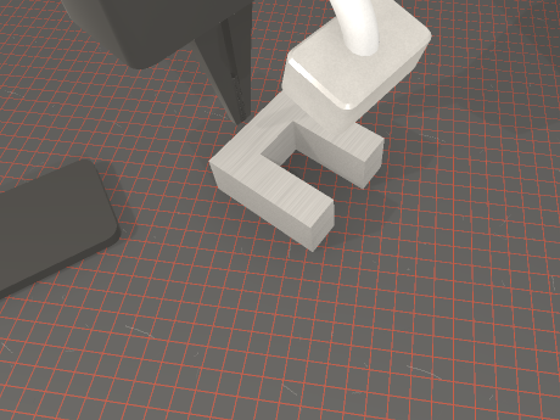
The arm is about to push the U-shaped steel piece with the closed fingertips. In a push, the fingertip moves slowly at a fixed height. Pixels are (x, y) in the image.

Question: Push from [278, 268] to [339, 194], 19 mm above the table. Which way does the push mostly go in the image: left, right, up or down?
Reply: up

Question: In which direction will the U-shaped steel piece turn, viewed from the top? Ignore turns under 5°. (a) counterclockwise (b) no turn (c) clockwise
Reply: a
